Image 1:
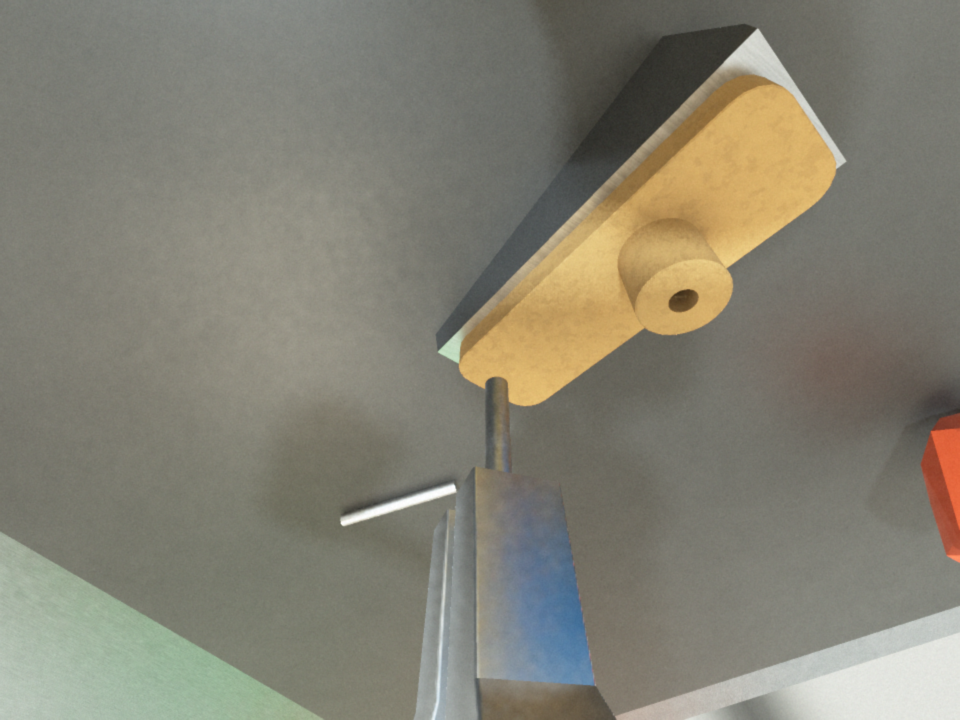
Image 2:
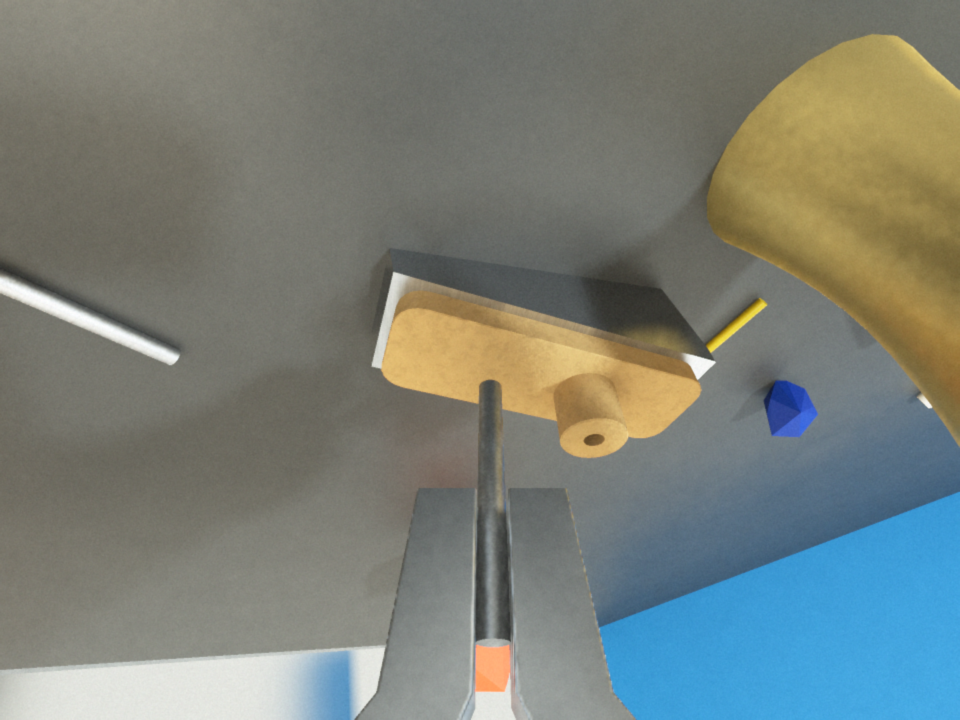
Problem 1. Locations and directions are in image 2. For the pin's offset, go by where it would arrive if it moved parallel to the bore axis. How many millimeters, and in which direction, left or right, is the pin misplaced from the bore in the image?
23.9 mm, left
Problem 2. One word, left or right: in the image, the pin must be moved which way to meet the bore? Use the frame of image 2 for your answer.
right
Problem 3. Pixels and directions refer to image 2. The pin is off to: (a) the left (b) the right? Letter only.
a
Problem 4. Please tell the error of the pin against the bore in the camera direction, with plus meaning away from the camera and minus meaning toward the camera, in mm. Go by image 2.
-34.6 mm
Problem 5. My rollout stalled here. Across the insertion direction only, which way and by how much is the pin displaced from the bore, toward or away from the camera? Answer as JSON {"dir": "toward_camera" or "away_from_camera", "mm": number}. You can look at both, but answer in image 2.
{"dir": "toward_camera", "mm": 34.6}
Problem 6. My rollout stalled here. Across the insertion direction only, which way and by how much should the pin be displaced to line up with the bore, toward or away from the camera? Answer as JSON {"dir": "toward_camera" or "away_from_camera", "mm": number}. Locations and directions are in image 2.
{"dir": "away_from_camera", "mm": 34.6}
